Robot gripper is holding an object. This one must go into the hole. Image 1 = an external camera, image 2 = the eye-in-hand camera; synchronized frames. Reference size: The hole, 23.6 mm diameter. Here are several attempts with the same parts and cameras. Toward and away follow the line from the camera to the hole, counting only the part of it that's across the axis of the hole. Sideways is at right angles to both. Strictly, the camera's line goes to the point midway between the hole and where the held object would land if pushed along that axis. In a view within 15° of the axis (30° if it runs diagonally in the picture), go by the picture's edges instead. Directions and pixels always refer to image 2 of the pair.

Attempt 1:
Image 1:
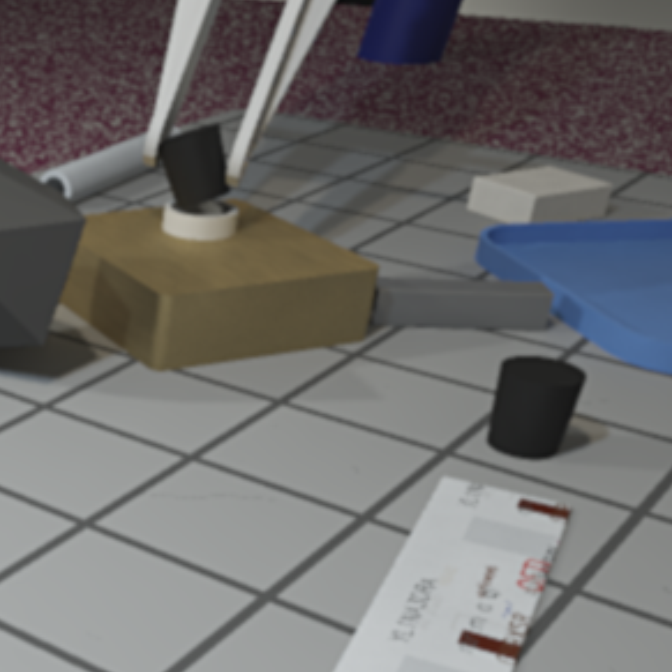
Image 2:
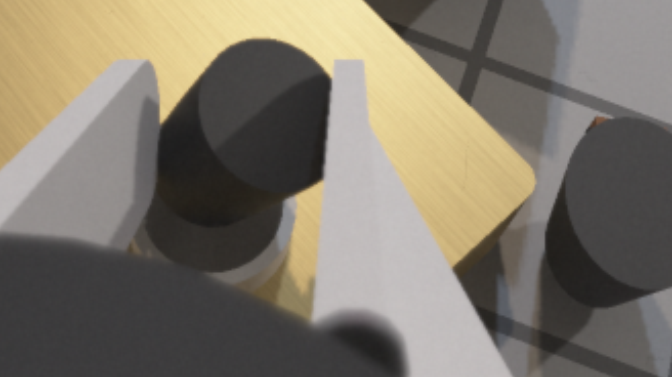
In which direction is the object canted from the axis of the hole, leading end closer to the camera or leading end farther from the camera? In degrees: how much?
5° farther
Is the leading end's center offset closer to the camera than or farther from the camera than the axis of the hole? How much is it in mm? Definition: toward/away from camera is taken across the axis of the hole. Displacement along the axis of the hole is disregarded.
5.0 mm farther
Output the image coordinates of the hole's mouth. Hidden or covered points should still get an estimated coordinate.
[213, 203]
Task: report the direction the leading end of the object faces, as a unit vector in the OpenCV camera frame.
[-0.49, 0.43, 0.76]
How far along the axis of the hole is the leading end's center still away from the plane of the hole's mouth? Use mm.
4.6 mm

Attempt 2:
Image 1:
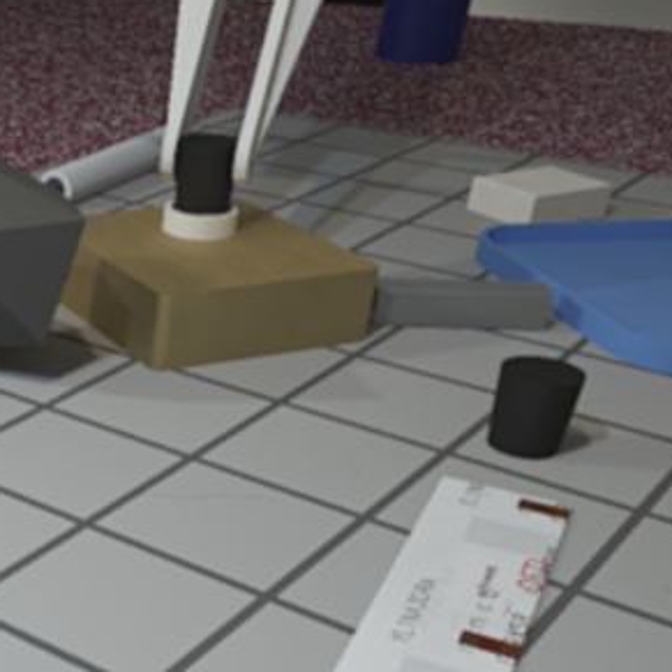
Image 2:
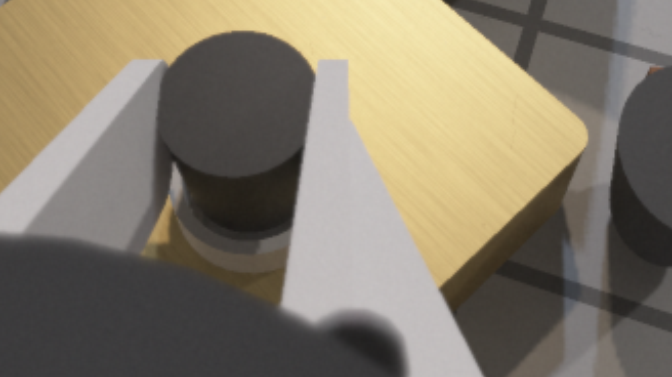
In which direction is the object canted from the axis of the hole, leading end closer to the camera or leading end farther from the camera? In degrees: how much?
0°
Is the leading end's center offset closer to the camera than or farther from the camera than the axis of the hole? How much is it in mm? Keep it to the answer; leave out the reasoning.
0.0 mm
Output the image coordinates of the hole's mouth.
[252, 173]
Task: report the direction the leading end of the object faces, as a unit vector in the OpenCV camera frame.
[0.00, 0.56, 0.83]
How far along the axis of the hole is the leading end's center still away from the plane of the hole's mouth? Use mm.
0.1 mm

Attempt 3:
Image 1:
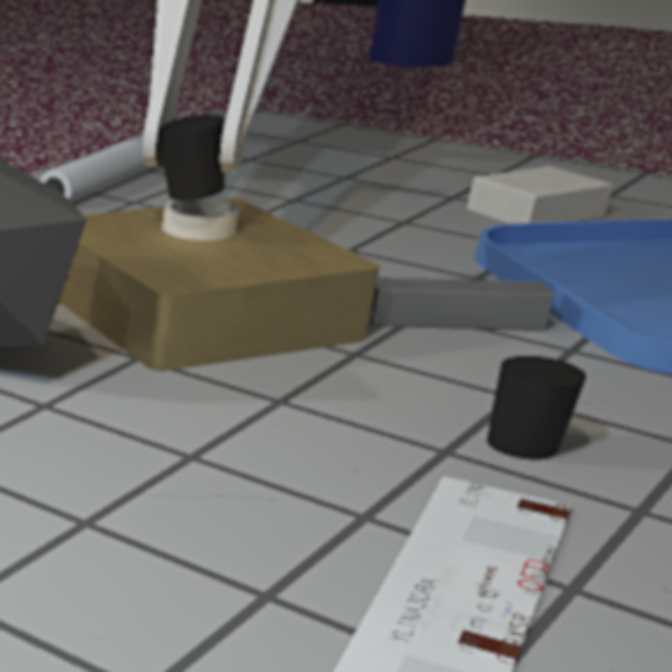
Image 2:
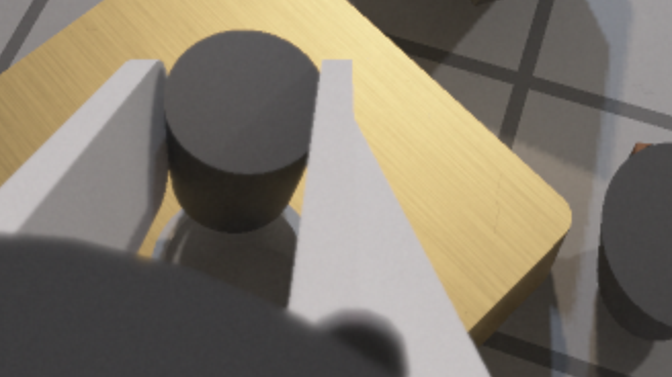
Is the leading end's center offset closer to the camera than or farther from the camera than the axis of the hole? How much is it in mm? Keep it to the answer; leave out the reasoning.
11.6 mm farther
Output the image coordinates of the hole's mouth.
[233, 266]
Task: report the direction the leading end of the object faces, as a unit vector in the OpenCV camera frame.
[-0.17, 0.58, 0.80]
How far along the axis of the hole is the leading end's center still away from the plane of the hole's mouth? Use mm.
9.2 mm

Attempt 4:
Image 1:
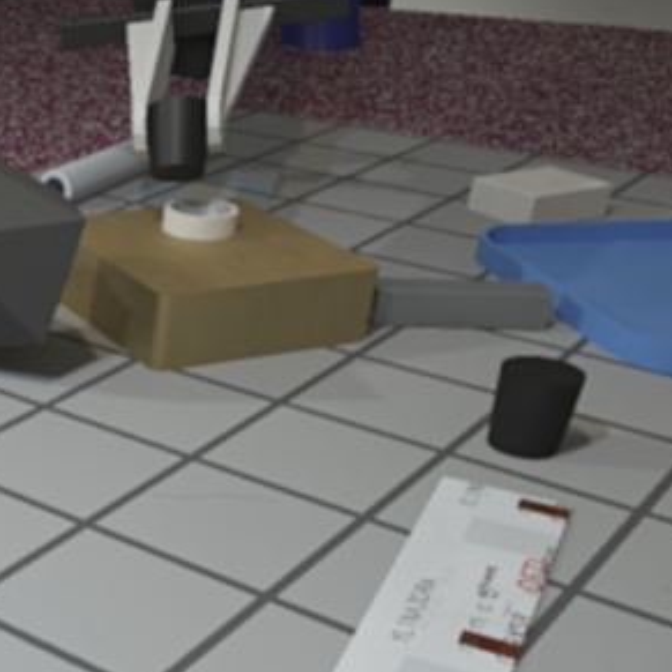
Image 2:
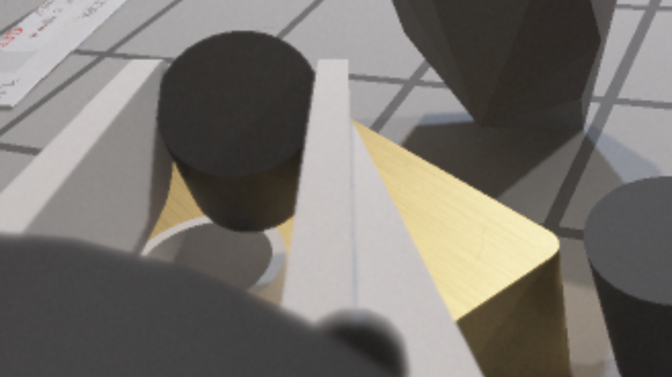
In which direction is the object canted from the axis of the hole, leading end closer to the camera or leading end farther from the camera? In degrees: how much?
34° farther
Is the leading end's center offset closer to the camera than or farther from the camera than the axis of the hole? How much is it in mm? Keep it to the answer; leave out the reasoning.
1.7 mm farther
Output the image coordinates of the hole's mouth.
[203, 263]
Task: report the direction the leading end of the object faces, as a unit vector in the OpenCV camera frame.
[0.00, 0.56, 0.83]
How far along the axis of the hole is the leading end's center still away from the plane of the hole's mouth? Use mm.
13.6 mm

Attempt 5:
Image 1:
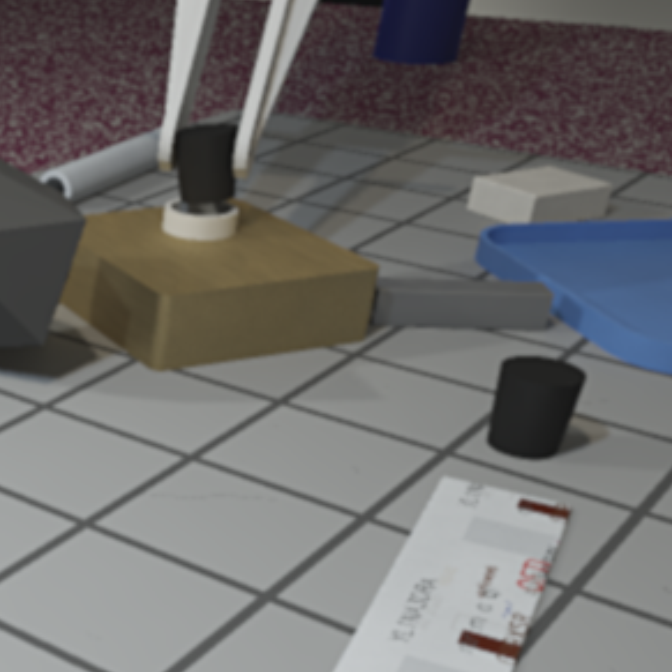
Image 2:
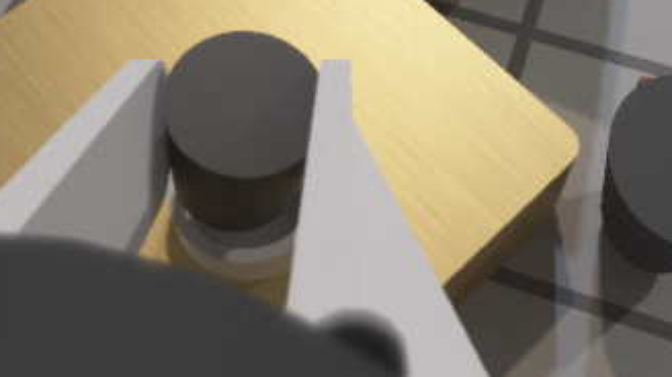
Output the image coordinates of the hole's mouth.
[248, 182]
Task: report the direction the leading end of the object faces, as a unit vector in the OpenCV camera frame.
[-0.15, 0.56, 0.82]
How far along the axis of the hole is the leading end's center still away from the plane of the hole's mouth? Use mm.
4.2 mm

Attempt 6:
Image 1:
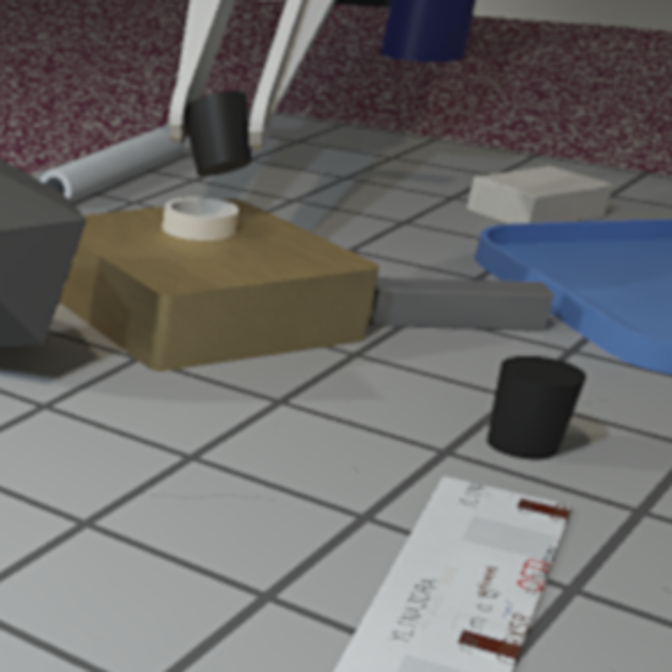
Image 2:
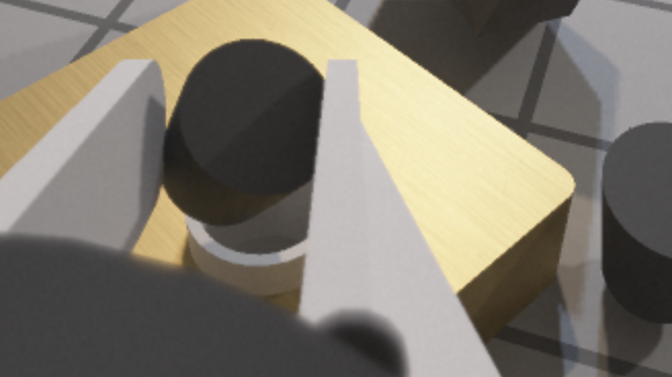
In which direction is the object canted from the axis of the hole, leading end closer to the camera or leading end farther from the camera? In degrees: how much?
27° farther
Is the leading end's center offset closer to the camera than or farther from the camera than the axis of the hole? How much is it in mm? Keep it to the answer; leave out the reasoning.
3.4 mm closer
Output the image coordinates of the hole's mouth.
[262, 200]
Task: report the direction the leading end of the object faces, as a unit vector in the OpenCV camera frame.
[-0.34, 0.43, 0.84]
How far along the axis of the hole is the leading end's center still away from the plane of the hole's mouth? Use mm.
14.9 mm
